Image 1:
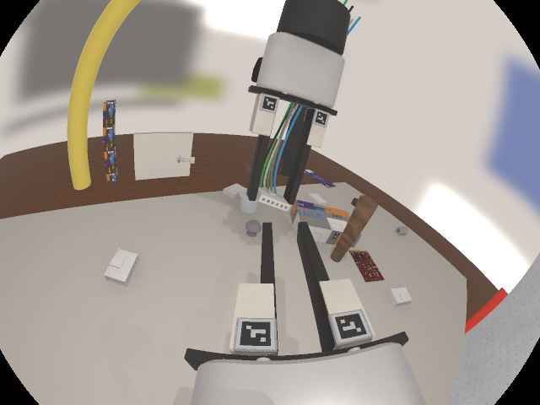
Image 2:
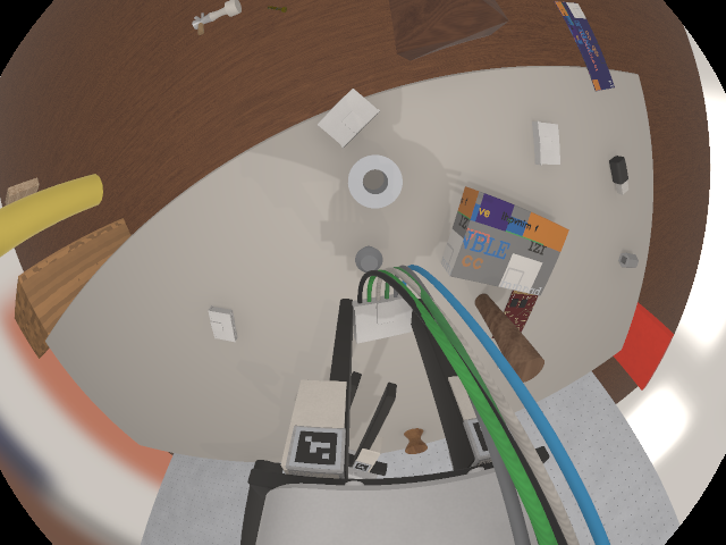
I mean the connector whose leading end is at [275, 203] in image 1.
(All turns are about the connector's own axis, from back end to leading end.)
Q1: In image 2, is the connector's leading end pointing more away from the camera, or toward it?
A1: Away
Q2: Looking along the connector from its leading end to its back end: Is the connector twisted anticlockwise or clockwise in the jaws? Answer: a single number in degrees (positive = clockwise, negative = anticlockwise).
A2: 16
